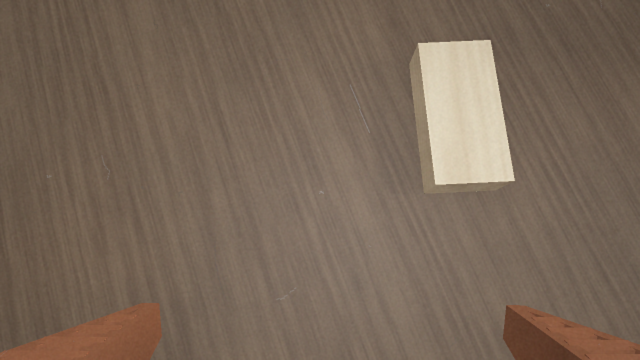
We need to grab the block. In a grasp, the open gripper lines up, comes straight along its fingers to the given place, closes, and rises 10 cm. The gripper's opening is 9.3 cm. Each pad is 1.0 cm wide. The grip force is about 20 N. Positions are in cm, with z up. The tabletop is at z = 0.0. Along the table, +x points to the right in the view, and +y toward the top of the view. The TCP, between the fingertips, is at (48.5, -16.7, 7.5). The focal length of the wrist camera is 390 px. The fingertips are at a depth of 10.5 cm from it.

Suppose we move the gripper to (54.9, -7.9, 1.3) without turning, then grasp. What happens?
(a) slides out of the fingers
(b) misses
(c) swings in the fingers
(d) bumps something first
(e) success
e
